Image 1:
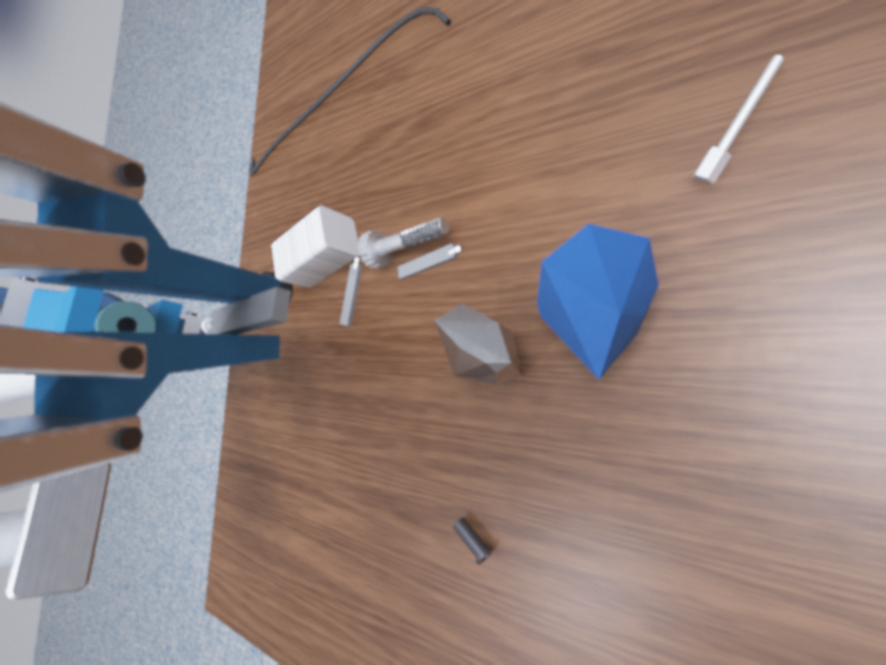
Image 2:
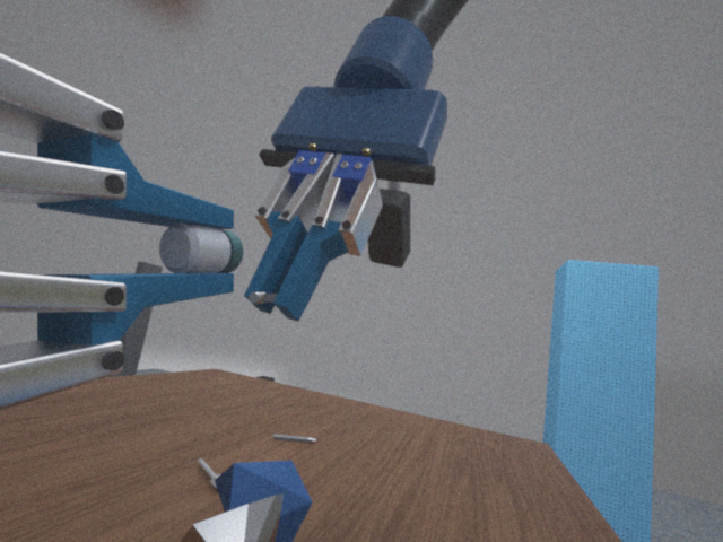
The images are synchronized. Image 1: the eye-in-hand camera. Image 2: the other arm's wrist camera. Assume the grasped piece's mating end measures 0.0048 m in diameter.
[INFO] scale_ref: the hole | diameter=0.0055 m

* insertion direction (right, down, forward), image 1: [-0.67, 0.05, 0.74]

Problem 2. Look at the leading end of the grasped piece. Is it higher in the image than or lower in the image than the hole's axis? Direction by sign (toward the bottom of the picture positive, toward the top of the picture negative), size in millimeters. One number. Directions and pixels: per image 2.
19

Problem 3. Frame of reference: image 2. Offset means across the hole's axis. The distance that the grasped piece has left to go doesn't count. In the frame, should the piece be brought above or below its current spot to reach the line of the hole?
Above

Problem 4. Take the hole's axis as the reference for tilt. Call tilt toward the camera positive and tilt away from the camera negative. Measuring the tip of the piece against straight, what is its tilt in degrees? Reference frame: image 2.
+4°

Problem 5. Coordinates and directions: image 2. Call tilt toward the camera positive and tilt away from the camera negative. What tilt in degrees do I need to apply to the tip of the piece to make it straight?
-4°
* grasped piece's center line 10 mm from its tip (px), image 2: [265, 297]

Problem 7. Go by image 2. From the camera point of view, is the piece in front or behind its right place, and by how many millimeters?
Behind, 3 mm

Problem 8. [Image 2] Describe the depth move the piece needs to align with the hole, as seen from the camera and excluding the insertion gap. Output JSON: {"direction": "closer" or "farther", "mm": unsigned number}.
{"direction": "closer", "mm": 3}
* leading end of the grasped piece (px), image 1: [209, 326]
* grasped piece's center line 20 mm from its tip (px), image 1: [235, 318]
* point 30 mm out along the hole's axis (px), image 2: [270, 255]
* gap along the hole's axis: 21 mm
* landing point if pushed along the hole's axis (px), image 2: [220, 301]
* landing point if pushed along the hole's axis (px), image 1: [192, 330]

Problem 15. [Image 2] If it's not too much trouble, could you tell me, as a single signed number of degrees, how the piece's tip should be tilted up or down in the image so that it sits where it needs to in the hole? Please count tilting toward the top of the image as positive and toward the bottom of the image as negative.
-3°
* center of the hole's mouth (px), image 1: [127, 325]
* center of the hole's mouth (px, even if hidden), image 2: [225, 252]
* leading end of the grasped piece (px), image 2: [253, 297]
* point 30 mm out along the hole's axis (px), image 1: [143, 319]
